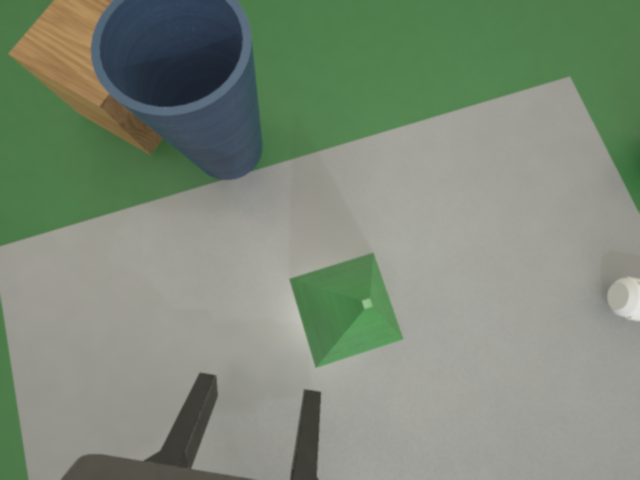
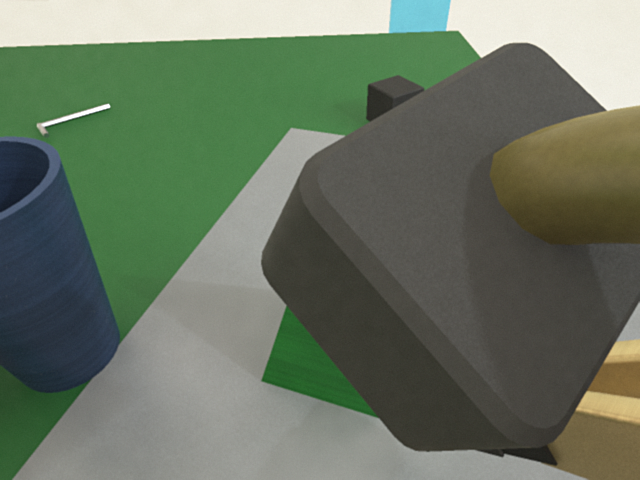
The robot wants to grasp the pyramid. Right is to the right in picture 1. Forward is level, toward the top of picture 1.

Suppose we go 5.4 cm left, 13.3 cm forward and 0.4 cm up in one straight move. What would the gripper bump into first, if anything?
The cup
